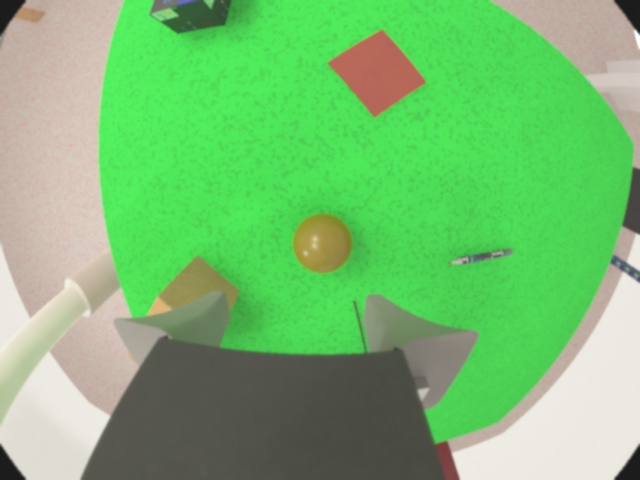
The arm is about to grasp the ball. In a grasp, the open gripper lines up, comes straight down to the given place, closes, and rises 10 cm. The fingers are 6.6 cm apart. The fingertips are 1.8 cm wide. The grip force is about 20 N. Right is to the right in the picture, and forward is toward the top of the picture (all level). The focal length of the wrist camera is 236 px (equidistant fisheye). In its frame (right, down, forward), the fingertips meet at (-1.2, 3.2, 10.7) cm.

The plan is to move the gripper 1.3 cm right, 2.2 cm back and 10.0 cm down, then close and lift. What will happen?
It slips out of the fingers as they lift.
